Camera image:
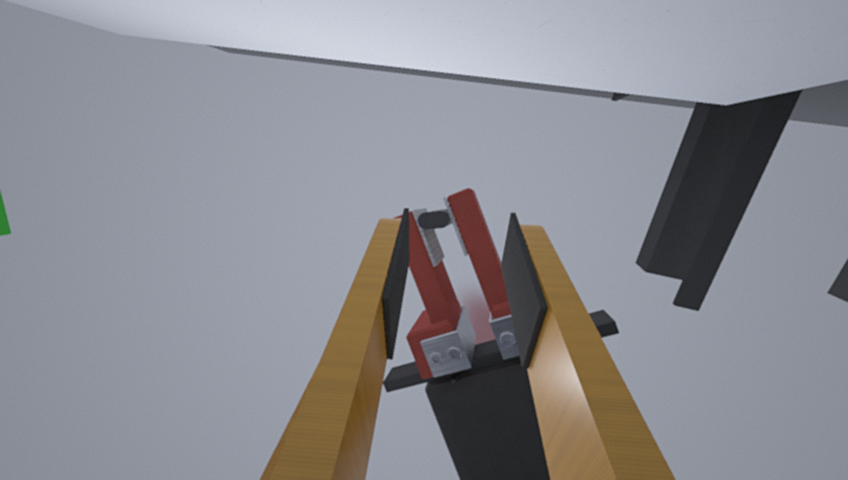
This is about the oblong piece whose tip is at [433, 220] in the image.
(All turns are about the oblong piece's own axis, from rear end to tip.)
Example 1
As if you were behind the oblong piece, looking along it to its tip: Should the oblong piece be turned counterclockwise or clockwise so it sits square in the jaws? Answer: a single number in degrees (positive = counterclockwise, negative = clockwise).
-17
